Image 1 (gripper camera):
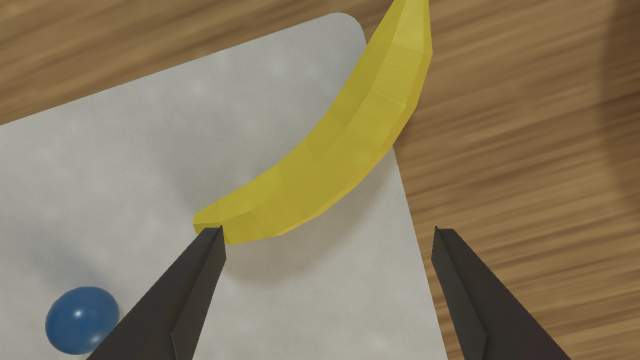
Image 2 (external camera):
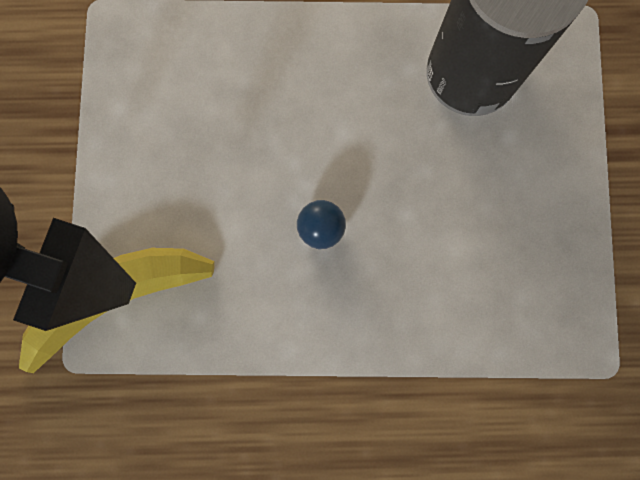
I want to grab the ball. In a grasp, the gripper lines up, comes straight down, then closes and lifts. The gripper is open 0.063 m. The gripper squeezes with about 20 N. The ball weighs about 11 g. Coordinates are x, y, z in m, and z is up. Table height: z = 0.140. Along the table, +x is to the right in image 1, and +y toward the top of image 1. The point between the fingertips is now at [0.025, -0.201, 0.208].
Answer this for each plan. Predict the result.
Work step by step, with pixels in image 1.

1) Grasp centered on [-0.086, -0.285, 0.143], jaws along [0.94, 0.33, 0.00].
Open fingertips: [67, 321] and [170, 292]
Their height above the table: 0.003 m
Way in: clear.
The fingers overlap it by 0.029 m from their tips.
Width at the pads: 0.031 m
Once gripped, the pads press on it head-on.
Weight: about 11 g
Center of mass: [83, 319], 0.007 m horizontally from the middle of where it's gripped
The pads can hold that.
Answer: It's held firmly, and lifts cleanly.
